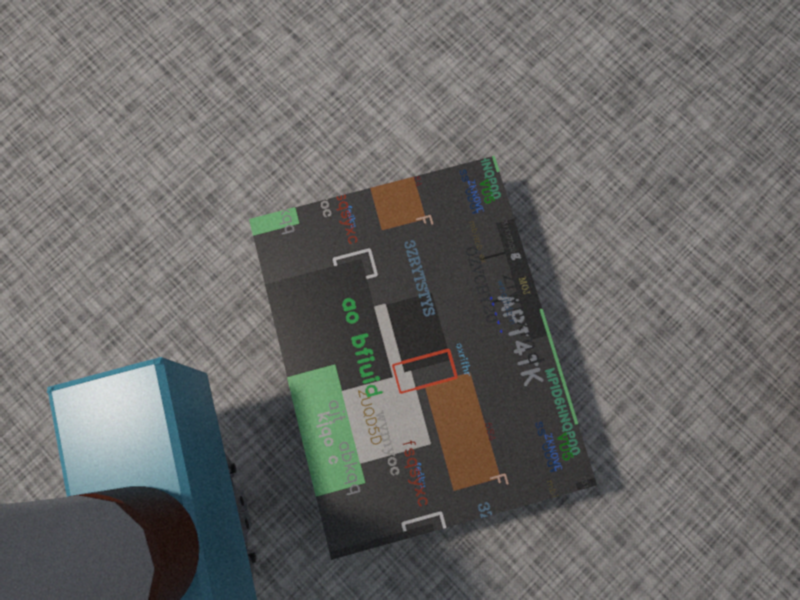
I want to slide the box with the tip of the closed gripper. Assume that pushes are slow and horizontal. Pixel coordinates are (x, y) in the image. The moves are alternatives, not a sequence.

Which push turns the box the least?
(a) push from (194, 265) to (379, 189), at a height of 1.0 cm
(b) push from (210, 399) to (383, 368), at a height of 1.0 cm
(b)

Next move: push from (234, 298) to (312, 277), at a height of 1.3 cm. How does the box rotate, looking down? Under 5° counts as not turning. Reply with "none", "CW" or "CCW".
CW

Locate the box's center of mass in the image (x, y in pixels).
(416, 353)

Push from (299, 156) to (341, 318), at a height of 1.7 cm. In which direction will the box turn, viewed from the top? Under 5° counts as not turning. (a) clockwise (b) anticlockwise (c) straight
b

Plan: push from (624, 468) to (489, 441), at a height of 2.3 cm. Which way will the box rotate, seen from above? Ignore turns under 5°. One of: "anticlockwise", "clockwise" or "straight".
clockwise

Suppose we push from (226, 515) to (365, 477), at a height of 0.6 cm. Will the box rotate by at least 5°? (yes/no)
yes
